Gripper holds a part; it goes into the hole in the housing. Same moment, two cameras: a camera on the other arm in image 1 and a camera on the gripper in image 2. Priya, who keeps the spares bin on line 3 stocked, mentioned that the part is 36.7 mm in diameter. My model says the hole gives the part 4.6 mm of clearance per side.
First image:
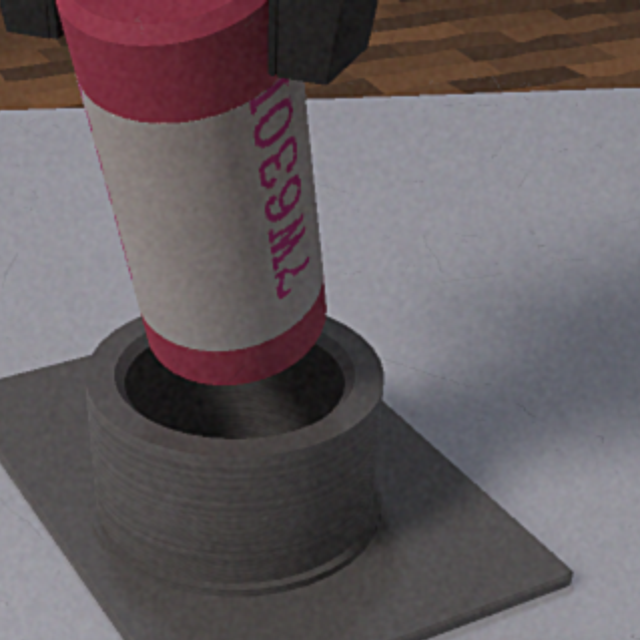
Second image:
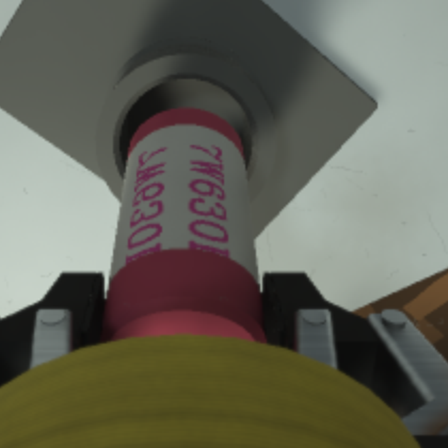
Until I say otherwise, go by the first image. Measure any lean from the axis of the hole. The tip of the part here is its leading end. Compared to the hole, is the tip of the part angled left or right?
Right.
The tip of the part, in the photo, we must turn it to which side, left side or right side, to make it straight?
left
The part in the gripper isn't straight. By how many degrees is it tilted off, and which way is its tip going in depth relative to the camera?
16°, tip away from the camera
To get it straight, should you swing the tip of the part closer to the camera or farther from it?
closer
